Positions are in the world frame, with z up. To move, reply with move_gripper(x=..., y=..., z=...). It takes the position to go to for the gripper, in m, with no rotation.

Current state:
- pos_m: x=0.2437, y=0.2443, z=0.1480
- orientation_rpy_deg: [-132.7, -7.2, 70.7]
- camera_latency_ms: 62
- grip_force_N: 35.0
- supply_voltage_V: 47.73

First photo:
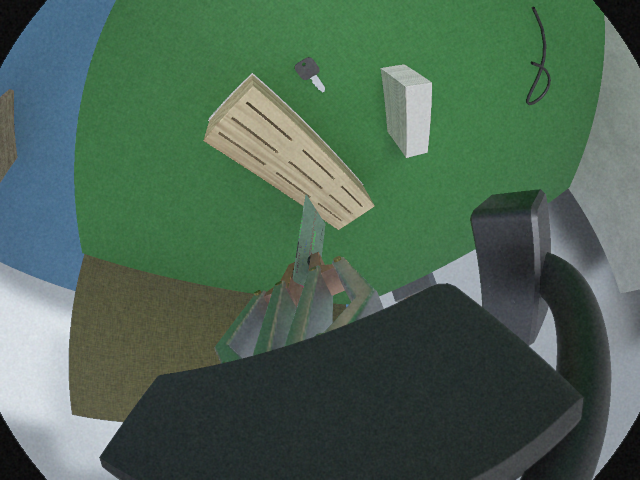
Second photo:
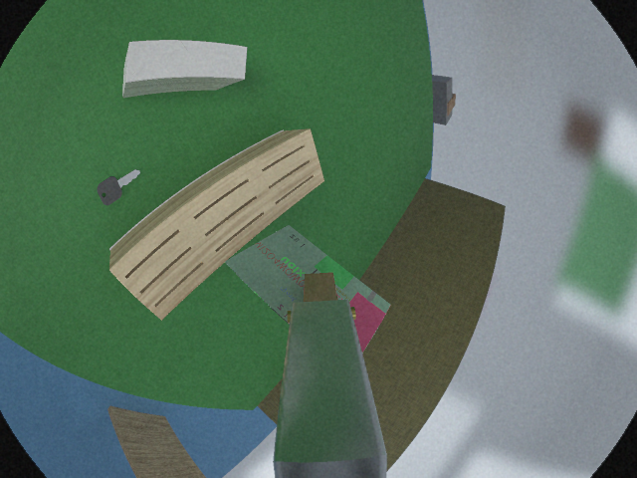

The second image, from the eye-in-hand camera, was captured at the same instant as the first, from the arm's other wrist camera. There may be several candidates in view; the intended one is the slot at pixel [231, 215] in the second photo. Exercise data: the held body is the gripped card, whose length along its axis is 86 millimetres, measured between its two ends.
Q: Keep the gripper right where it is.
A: move_gripper(x=0.2437, y=0.2443, z=0.1480)
